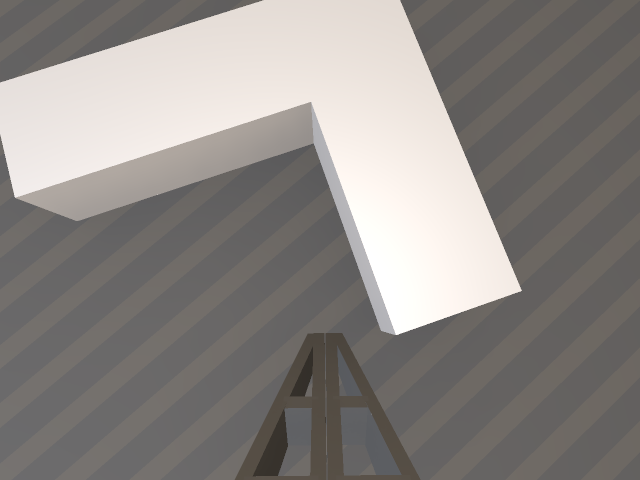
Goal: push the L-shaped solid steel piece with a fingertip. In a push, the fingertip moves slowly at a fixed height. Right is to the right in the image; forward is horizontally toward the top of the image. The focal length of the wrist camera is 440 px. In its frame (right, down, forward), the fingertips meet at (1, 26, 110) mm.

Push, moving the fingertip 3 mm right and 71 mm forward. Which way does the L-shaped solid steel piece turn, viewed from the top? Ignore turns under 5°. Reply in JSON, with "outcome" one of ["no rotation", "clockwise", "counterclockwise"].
{"outcome": "counterclockwise"}

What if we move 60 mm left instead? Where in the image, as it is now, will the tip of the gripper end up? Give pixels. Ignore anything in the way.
(86, 343)

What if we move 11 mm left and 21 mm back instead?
(279, 432)

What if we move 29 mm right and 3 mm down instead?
(440, 342)

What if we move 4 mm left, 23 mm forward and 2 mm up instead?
(307, 251)
